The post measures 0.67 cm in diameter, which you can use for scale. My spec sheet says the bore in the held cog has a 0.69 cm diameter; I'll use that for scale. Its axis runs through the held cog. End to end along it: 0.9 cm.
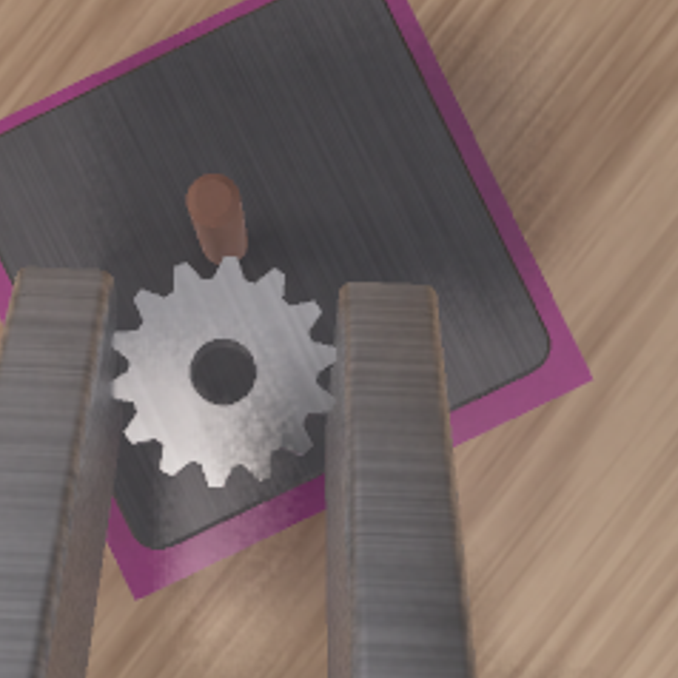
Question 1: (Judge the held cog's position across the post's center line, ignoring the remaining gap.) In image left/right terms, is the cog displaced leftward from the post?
No
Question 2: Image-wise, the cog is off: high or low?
Low
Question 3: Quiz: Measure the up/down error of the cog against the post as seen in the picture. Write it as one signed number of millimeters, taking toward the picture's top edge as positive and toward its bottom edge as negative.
-23.7 mm
